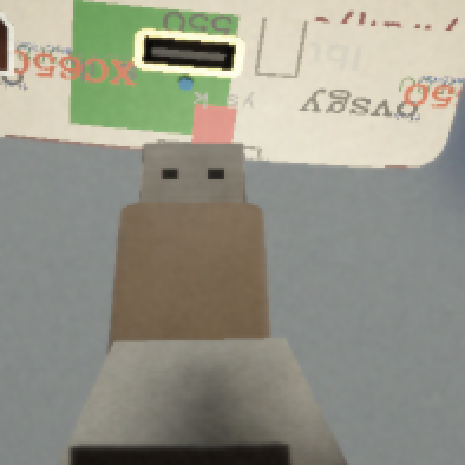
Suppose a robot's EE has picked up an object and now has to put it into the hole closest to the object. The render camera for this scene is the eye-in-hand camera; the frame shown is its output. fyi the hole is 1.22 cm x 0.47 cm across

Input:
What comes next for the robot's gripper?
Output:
Tilt the object's tail end 3° away from the camera, pivoting on its tip. Turn it 6° clockwise, as seen from its tail end. Shift the object 1 mm left and 1 mm towards the camera. Then push it straight in.
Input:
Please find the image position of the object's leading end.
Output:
[194, 156]
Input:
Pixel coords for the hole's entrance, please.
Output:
[188, 53]
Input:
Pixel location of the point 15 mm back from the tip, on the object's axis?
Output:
[192, 244]
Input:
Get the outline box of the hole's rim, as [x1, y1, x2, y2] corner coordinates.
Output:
[141, 35, 237, 71]
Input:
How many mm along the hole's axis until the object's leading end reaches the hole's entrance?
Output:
19 mm
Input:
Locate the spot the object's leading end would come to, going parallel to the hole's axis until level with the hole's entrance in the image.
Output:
[197, 57]
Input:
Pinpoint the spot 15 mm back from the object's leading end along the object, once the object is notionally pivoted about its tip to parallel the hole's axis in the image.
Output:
[191, 248]
